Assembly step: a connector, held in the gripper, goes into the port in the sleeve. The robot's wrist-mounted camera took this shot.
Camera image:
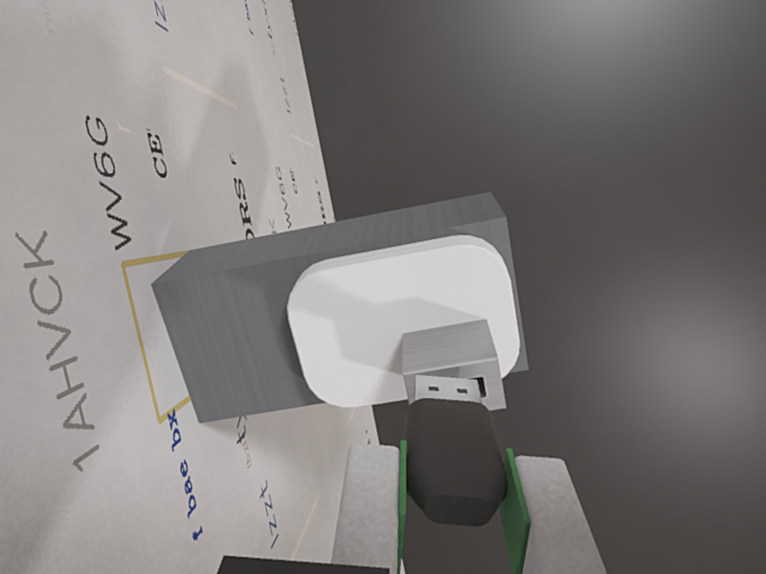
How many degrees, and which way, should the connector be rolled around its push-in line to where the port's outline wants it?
15.2° counterclockwise.
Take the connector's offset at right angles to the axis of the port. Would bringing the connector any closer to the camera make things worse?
Yes
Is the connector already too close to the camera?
Yes
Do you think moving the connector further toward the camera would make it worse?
Yes
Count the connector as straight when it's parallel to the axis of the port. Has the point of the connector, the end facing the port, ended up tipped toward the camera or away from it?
Away from it
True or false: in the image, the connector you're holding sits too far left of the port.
True
